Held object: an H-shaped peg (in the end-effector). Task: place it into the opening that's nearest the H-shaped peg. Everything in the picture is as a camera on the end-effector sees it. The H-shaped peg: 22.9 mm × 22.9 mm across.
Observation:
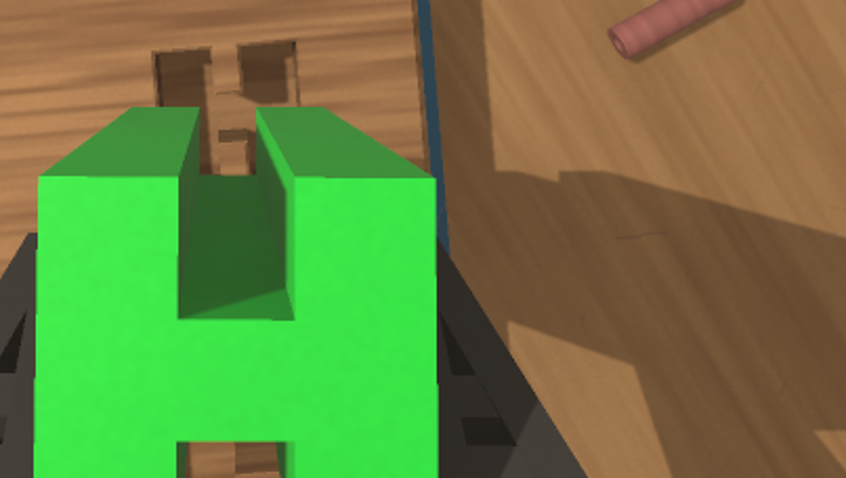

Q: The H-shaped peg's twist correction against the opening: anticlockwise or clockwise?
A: The twist correction is anticlockwise.
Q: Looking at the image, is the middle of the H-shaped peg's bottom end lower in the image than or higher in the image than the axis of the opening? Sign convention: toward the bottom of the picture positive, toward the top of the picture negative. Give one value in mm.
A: 1
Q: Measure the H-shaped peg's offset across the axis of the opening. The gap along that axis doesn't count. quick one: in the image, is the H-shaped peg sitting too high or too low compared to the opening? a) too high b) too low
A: b
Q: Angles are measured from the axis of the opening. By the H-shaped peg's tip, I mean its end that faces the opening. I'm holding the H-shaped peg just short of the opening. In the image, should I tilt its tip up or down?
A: Up
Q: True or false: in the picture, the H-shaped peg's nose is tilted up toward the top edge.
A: False
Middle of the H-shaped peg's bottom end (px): (227, 203)
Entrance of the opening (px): (231, 118)
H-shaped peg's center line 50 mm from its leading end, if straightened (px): (232, 354)
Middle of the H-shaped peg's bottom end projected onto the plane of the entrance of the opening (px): (225, 123)
